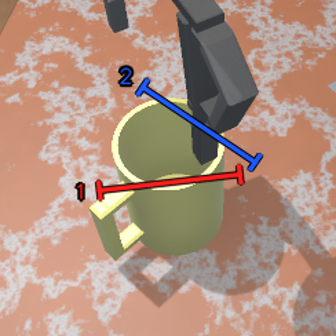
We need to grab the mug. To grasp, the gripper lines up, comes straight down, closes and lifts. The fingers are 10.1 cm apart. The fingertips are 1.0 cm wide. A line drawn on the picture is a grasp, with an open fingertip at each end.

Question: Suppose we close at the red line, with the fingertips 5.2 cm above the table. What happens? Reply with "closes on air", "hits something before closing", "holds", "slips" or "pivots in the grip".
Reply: holds
